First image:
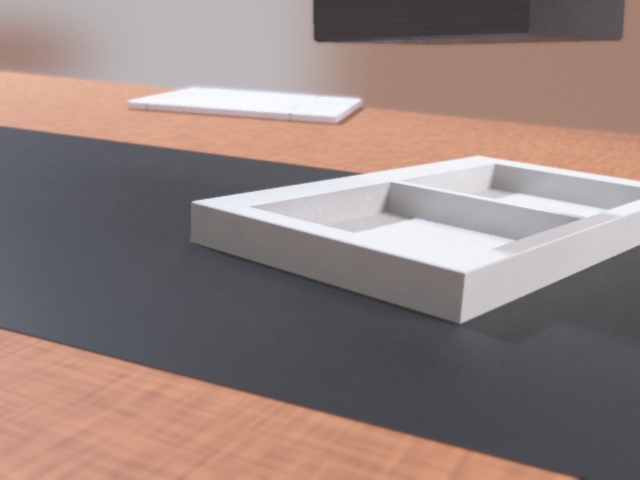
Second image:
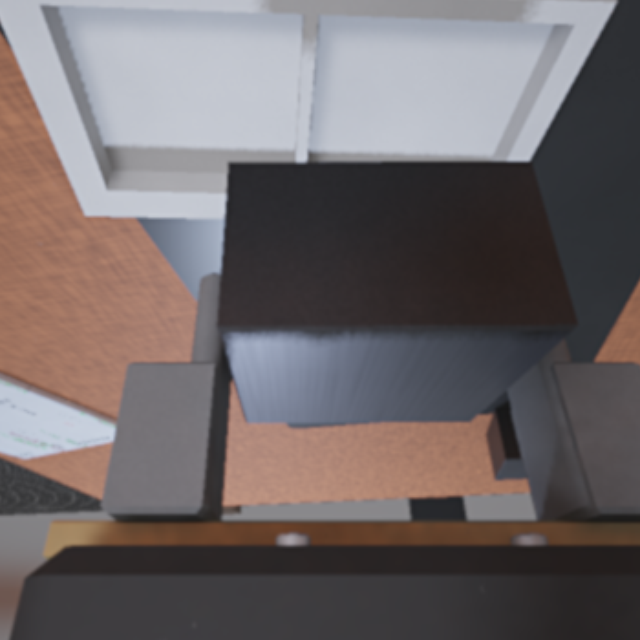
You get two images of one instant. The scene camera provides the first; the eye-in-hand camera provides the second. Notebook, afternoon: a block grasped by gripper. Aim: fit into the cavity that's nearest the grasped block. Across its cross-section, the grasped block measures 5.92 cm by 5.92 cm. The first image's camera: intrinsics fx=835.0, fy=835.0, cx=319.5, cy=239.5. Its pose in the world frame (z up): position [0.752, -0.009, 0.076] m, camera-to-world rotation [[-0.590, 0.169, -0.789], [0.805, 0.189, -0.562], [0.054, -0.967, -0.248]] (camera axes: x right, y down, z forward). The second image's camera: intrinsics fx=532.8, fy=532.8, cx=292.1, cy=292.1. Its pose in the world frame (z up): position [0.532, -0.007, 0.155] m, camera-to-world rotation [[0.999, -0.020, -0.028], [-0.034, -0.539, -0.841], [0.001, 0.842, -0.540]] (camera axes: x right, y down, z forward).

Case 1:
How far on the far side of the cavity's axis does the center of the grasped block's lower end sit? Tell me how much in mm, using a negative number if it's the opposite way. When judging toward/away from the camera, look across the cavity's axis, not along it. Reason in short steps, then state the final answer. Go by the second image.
The second image: leading end at (362, 242), cavity at (417, 124)
The first image: leading end at (471, 41), cavity at (418, 212)
Let g be the gap along the axis, d the offset away from the second image's camera, and s the offset to the right in the second image
s ≈ -18.4 mm
In the second image it looks 23.9 mm out along the axis: 0.66 g + 0.75 d + 0.06 s = 23.9
In the first image it looks 46.0 mm out along the axis: 0.98 g + 0.06 d - 0.2 s = 46.0
Solving: g = 43.5 mm, d = -4.9 mm
Answer: -4.9

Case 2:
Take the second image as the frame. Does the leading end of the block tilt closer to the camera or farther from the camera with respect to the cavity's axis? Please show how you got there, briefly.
Leading end at (362, 242)
30 mm back along its center line: (371, 358)
If it were straight, that would be at (372, 353)
The difference has a component of 4.6 px farther from the camera
At about 2.06 px/mm, that's 4.6 / 2.06 = 2.2 mm
Its back end leans asin(2.2 / 30) = 4° that way, so its leading end points closer to the camera
Answer: Closer

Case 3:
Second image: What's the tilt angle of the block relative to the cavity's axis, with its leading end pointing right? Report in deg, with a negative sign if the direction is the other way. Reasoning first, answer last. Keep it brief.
Leading end at (362, 242)
30 mm back along its center line: (371, 358)
If it were straight, that would be at (372, 353)
The difference has a component of 2.0 px left
At about 4.66 px/mm, that's 2.0 / 4.66 = 0.4 mm
Its back end leans asin(0.4 / 30) = 1° that way, so its leading end points right
Answer: 1

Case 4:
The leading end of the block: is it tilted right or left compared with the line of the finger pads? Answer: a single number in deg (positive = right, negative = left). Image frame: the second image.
0
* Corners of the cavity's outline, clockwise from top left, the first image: (247, 206), (390, 181), (582, 218), (459, 259)
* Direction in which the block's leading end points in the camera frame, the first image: [0.01, 0.98, 0.21]
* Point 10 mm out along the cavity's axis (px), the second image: (421, 148)
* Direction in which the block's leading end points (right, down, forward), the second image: [-0.01, -0.88, 0.47]
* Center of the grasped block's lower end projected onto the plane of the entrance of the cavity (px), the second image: (351, 123)
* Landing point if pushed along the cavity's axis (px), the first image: (455, 203)
